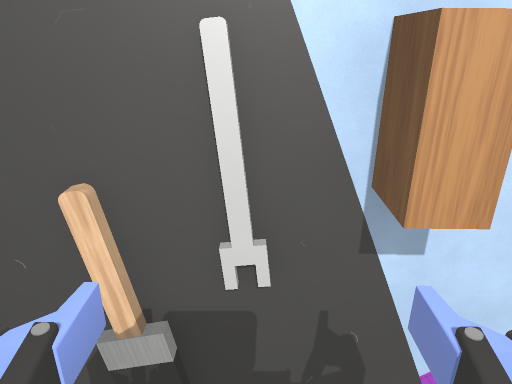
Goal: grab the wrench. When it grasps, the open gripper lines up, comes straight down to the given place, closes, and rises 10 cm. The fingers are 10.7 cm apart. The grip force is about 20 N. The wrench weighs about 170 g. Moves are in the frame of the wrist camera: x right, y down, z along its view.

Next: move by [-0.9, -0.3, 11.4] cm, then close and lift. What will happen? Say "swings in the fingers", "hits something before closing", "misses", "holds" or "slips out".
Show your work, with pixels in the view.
Open fingertips: [160, 247] and [325, 249]
Their height above the table: 0.5 cm
Way in: clear.
The fingers overlap it by 0.3 cm from their tips.
Width at the pads: 3.1 cm
Once gripped, the pads press on it head-on.
Weight: about 170 g
Center of mass: [234, 181], 4.7 cm horizontally from the middle of where it's gripped
The pads can hold that.
Answer: holds
